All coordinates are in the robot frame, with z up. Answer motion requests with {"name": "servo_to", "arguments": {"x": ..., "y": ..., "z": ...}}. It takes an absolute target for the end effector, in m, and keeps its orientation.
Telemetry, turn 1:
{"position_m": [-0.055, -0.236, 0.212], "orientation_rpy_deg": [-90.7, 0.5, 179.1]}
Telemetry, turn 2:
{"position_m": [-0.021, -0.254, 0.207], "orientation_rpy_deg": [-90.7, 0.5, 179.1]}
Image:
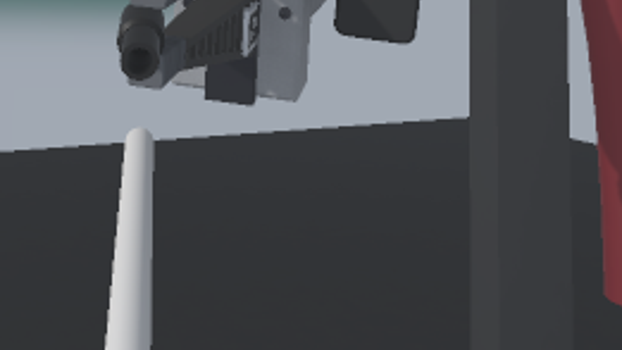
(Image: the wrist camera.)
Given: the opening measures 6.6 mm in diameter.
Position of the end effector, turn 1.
[-0.055, -0.236, 0.212]
